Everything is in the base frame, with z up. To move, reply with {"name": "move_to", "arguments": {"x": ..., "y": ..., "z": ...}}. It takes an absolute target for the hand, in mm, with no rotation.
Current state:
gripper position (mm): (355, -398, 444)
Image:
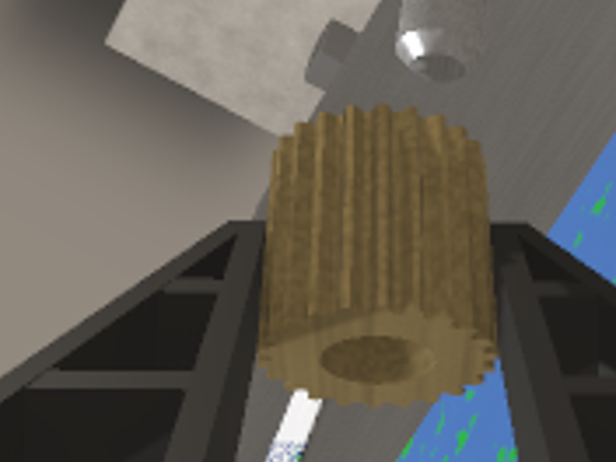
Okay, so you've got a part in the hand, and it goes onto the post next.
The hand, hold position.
{"name": "move_to", "arguments": {"x": 355, "y": -398, "z": 444}}
